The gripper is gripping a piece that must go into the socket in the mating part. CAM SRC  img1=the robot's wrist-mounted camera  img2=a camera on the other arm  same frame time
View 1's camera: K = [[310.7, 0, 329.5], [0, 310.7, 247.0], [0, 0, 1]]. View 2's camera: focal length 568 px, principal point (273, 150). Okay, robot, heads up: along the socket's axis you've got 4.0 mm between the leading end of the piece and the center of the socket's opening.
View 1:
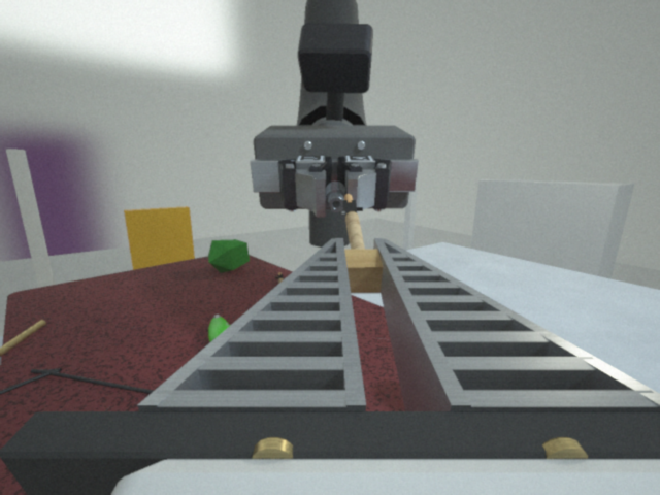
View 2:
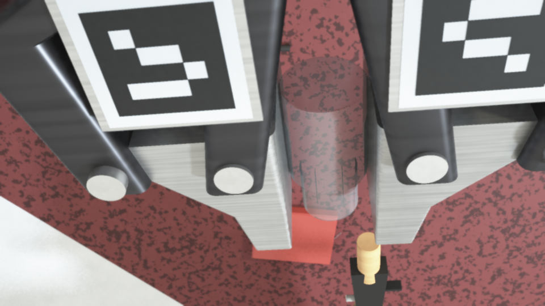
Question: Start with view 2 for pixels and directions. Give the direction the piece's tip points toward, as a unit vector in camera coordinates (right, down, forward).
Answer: [-0.13, -0.66, -0.74]

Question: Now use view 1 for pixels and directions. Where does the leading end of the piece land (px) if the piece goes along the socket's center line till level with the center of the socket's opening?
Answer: (347, 194)

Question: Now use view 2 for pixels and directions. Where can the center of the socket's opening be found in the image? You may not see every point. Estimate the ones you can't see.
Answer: (330, 201)

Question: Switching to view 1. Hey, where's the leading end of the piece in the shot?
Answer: (348, 197)

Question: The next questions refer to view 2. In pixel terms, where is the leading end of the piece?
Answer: (368, 241)

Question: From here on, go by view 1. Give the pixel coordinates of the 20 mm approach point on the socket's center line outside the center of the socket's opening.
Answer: (337, 219)

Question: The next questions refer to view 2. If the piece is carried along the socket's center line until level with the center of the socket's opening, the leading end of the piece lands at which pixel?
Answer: (368, 226)

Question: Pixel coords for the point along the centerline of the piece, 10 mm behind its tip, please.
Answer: (368, 273)

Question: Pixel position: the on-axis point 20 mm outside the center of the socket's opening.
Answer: (334, 270)

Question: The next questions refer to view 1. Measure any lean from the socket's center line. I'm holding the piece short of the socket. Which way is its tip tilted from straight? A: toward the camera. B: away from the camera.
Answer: A

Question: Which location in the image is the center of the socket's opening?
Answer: (336, 204)

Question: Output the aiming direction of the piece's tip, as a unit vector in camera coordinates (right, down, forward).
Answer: [-0.02, -0.52, 0.86]

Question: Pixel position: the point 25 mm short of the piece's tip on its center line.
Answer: (352, 219)

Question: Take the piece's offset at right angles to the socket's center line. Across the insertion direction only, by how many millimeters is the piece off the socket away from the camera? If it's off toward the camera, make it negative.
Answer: -4.5 mm

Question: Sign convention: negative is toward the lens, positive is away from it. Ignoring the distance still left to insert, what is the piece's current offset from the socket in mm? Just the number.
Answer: -4.5

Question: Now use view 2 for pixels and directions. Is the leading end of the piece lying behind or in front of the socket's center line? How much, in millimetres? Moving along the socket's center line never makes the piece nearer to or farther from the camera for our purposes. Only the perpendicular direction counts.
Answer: 5.1 mm in front

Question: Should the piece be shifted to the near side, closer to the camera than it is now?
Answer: No

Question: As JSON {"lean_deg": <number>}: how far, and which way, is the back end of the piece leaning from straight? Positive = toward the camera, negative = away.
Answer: {"lean_deg": -3.5}

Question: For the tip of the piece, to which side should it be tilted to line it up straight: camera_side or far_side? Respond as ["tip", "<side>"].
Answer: ["tip", "far_side"]
